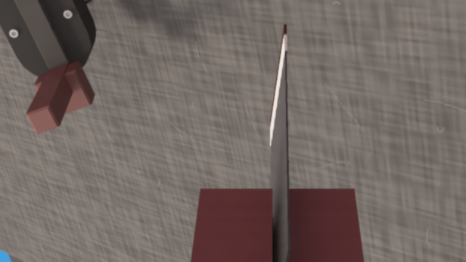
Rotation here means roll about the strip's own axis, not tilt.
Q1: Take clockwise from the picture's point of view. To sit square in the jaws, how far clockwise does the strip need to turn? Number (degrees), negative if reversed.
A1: -7

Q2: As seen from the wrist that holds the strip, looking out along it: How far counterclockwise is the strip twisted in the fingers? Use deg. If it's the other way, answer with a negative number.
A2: -7

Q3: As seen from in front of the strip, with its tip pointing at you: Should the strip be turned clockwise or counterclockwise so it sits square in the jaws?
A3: clockwise

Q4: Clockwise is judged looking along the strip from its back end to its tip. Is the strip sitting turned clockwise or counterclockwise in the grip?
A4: clockwise
